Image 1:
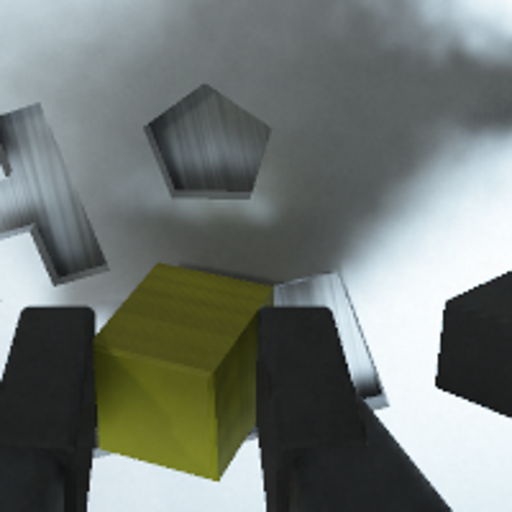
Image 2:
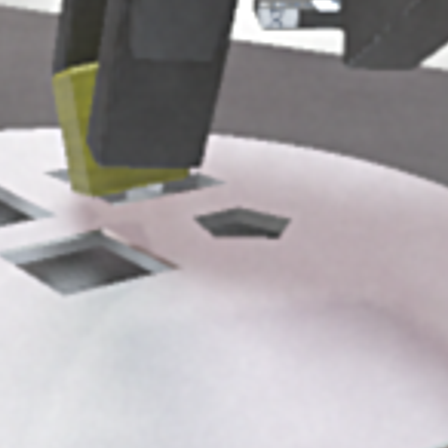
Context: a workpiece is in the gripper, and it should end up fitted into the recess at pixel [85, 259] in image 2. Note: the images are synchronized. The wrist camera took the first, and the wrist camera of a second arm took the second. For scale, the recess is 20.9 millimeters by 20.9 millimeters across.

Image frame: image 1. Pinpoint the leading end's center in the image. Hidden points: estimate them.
(218, 324)

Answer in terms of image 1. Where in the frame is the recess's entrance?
(290, 358)

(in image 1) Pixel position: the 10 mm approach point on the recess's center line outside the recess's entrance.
(282, 394)

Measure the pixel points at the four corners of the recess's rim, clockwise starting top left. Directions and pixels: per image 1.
(194, 311), (336, 273), (385, 404), (245, 437)

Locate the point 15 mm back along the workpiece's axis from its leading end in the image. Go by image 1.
(170, 389)

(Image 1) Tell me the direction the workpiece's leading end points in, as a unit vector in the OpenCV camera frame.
[0.42, -0.43, 0.80]

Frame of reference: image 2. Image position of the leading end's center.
(128, 186)

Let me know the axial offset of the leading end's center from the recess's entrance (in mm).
9.1

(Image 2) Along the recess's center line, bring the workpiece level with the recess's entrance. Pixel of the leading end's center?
(126, 237)

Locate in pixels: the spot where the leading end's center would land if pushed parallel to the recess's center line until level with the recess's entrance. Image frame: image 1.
(228, 294)

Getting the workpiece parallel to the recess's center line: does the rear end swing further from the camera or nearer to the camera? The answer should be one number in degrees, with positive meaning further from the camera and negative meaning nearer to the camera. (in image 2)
-12.9

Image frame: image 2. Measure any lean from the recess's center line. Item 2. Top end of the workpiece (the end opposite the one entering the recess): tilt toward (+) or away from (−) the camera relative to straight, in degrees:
-12.9°

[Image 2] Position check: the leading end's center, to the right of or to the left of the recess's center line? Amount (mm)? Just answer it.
6.8 mm right

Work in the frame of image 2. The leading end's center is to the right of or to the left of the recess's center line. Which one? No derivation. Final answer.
right

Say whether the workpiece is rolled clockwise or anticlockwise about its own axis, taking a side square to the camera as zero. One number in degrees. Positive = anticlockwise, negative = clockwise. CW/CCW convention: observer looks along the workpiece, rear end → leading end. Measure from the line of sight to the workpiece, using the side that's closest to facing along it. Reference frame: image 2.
+13.1

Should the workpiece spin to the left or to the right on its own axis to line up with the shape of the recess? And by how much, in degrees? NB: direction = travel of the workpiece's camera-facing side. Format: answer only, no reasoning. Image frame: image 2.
20.7 degrees right

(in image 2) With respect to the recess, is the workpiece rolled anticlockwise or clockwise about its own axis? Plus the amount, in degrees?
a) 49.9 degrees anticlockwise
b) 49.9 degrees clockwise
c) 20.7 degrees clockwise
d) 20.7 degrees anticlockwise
c

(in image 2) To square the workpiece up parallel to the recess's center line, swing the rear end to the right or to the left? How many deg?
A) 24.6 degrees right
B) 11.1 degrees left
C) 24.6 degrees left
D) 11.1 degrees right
D

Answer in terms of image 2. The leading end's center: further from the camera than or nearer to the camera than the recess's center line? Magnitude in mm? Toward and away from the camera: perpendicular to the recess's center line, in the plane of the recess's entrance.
10.7 mm further

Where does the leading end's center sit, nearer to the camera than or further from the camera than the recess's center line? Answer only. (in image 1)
nearer

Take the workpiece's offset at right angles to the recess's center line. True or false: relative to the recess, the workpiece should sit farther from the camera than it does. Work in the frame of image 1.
True
